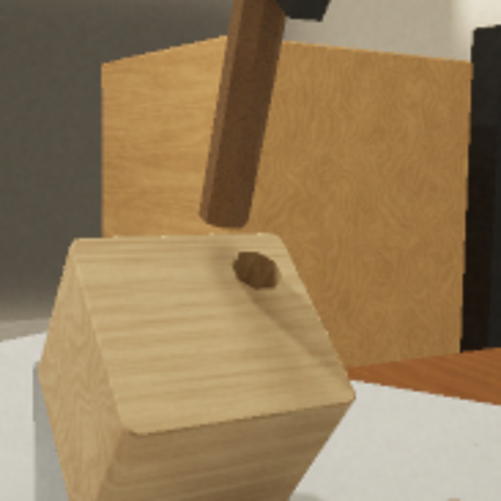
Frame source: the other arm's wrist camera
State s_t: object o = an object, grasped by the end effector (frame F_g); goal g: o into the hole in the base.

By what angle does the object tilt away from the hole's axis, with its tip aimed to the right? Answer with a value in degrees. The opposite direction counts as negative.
+12

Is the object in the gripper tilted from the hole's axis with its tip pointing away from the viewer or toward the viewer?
Toward

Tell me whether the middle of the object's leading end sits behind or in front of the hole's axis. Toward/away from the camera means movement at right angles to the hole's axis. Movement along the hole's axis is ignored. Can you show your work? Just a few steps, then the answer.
Tip at (223, 219), hole at (256, 270)
Gap along the axis ≈ 9.2 mm
Pushed straight in, it lands at (215, 239)
Its miss has a component of 11.9 px away from the viewer
Scale that way ≈ 2.11 px/mm
Offset = 11.9 / 2.11 = 5.6 mm
Final answer: Behind

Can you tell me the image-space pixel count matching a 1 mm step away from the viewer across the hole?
2.1

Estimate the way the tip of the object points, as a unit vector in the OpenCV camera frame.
[-0.22, 0.90, 0.39]
